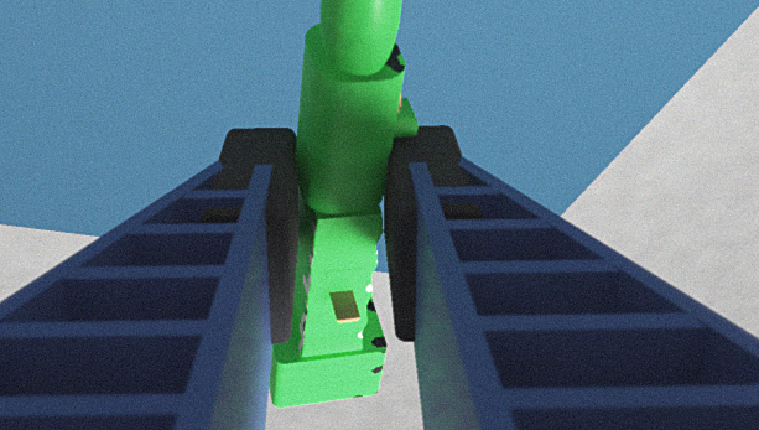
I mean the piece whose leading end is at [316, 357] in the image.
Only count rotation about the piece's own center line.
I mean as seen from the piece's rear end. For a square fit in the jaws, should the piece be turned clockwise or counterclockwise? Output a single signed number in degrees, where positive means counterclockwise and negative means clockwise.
-12
